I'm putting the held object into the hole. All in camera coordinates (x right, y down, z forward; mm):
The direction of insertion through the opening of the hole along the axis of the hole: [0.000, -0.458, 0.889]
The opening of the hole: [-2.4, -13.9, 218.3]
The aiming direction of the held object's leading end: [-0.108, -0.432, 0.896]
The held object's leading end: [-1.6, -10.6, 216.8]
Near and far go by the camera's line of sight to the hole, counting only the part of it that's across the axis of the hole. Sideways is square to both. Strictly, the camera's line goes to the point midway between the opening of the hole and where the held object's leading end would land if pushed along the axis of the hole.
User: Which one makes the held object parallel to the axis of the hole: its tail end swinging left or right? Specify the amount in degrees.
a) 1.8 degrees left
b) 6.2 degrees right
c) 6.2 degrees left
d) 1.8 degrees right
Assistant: c
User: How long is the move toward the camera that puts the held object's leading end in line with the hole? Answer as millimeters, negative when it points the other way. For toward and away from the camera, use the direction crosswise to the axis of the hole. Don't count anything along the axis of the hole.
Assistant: 2
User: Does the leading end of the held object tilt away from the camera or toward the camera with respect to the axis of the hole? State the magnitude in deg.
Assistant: away, 1.7 degrees
